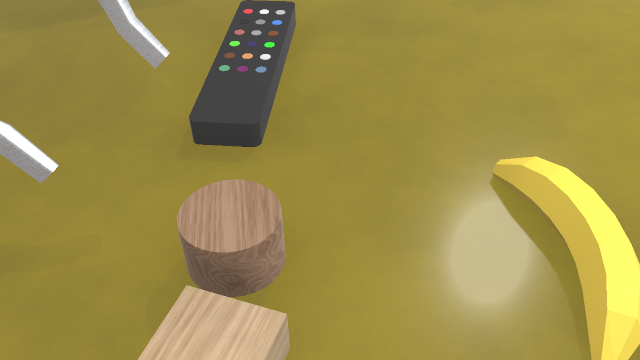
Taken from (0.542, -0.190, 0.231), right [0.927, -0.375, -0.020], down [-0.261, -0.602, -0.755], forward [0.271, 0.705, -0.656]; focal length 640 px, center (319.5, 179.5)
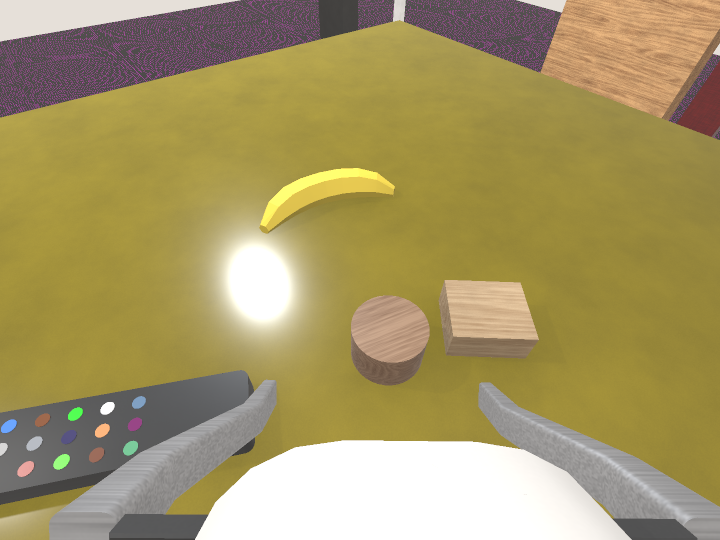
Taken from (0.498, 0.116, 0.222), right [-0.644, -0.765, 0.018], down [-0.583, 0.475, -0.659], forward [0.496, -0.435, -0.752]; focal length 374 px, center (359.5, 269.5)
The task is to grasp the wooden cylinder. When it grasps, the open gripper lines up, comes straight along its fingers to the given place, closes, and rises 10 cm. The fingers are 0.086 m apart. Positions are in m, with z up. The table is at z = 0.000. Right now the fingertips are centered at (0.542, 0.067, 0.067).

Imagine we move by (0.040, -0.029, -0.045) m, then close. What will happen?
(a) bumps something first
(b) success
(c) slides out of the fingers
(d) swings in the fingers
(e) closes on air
b
